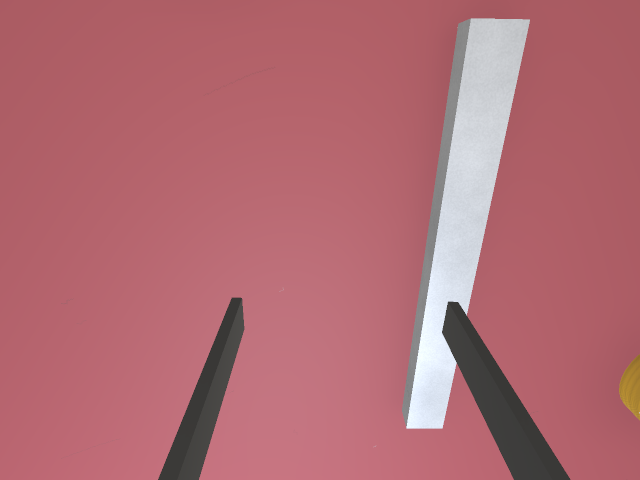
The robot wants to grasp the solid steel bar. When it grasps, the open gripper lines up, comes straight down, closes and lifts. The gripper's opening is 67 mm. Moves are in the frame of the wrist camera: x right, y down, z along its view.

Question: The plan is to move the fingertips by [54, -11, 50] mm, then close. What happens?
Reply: It's held firmly, and lifts cleanly.
